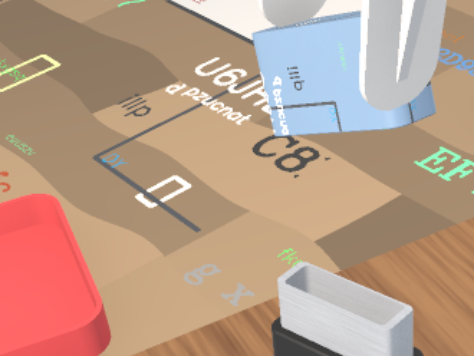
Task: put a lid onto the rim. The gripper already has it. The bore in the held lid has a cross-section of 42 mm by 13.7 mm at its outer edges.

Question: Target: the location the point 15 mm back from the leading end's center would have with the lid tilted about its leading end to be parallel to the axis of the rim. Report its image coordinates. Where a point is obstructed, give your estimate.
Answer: (350, 72)
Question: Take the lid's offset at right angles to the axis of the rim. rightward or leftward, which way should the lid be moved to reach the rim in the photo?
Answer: leftward
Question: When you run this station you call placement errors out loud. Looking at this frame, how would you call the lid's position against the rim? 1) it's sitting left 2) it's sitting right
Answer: 2
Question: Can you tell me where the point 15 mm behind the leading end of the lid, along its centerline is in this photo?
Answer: (341, 68)
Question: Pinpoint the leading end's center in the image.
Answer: (352, 124)
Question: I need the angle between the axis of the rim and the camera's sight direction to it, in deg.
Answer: 53°
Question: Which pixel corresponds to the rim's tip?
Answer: (343, 293)
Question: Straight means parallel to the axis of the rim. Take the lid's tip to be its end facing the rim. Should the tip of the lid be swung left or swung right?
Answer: It should be swung left.
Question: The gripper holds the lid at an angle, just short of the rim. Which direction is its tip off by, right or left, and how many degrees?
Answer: Right, 9 degrees
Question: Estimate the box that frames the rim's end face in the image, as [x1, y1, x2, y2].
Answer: [274, 260, 415, 330]
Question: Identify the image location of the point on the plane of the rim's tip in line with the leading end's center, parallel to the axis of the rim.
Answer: (358, 283)
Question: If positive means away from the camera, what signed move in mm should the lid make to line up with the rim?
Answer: -4.8 mm
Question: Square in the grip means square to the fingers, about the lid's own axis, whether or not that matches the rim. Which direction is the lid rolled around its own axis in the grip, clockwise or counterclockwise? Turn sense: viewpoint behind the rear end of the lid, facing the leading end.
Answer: counterclockwise
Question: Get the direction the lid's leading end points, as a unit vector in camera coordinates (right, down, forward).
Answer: [0.22, 0.94, 0.25]
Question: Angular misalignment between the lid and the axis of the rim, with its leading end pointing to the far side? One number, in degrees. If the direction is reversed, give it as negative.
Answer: -19
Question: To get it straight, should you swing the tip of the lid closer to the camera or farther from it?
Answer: farther
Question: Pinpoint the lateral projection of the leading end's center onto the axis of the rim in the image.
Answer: (335, 134)
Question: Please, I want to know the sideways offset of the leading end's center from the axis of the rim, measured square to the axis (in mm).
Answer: 6.6 mm
